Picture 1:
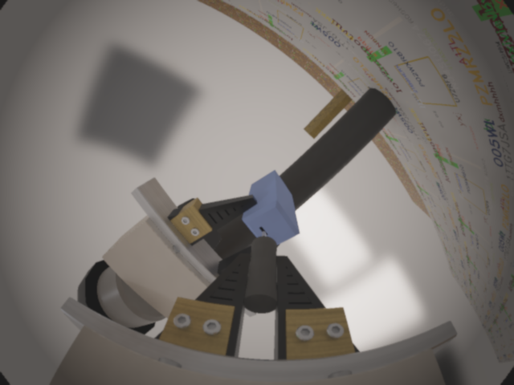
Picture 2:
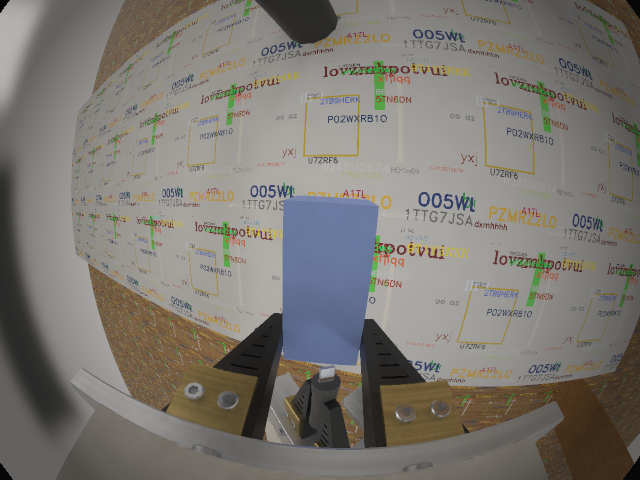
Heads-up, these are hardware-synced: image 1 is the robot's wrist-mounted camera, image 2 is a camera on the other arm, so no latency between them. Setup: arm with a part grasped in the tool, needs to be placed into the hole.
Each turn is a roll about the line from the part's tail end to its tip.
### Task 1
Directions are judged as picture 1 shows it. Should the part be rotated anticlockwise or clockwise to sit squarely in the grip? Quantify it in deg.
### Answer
14.2° clockwise
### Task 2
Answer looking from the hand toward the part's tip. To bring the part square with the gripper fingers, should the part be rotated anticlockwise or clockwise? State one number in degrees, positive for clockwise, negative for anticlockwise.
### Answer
14.2
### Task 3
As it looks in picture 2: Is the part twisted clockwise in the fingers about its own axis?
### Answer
Yes
